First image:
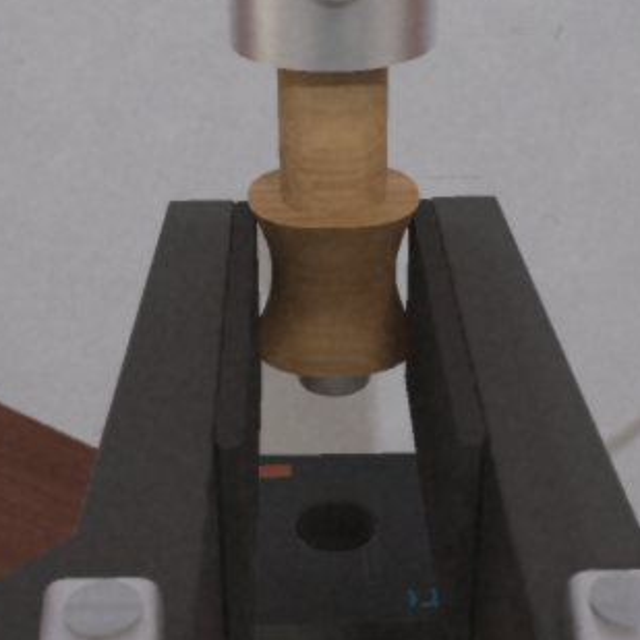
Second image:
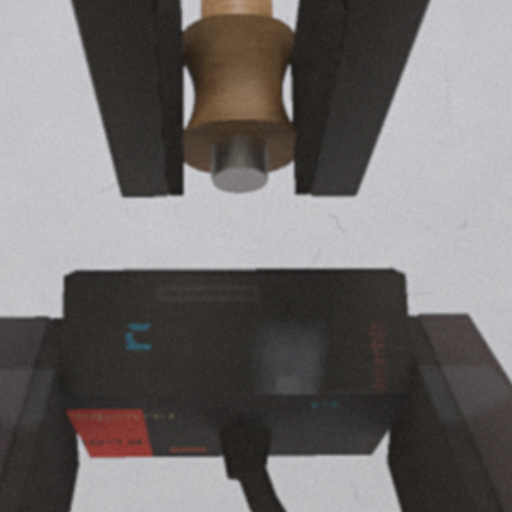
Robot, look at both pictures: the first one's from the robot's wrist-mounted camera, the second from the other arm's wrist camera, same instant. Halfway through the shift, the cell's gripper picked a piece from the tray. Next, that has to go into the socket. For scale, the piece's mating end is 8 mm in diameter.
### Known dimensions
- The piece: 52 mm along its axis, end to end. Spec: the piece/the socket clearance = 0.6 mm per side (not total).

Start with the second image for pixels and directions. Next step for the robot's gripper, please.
It's lined up and straight, so push it straight in.
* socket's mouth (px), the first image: [335, 523]
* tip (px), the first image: [334, 377]
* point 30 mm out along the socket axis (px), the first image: [334, 291]
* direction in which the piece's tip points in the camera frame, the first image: [0.02, 0.88, 0.47]
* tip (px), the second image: [240, 181]
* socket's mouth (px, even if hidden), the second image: [243, 315]
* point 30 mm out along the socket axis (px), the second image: [239, 116]
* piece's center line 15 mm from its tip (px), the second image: [238, 86]
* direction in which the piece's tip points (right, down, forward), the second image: [0.01, 0.96, -0.29]
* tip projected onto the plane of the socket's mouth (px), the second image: [242, 314]
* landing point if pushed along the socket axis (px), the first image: [334, 524]
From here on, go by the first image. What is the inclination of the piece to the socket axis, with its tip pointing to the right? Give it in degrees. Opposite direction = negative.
0
